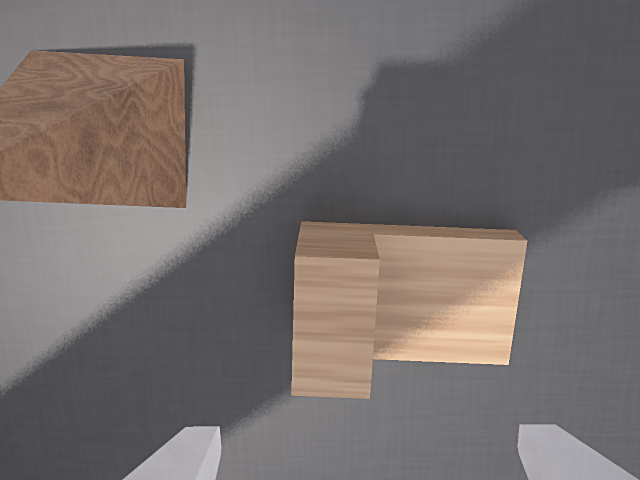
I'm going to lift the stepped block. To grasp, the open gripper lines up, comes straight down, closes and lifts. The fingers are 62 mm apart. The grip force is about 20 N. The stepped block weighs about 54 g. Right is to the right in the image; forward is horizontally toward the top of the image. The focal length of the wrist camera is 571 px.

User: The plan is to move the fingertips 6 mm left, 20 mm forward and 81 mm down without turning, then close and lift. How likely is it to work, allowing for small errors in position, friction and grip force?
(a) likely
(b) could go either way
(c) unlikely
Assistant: b
